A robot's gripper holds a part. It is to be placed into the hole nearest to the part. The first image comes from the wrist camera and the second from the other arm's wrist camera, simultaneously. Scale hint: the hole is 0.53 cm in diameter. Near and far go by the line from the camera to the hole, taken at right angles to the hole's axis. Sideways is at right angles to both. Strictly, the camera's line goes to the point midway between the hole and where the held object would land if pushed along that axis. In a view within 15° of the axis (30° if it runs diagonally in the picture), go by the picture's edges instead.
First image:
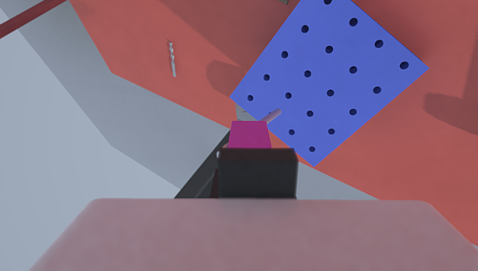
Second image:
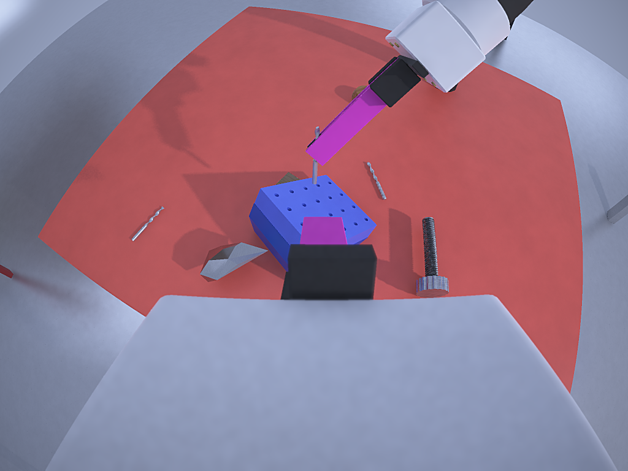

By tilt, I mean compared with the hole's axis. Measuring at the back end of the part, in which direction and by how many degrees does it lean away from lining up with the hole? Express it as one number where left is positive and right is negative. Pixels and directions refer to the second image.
+20°
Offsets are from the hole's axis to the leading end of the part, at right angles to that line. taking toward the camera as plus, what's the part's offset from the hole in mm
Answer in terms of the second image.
+2 mm
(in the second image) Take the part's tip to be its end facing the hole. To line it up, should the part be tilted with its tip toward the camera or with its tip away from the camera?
Tilt it 8° with its tip toward the camera.
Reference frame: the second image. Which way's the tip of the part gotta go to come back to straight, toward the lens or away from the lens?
Toward
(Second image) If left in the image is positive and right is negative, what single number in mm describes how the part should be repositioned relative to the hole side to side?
-1 mm
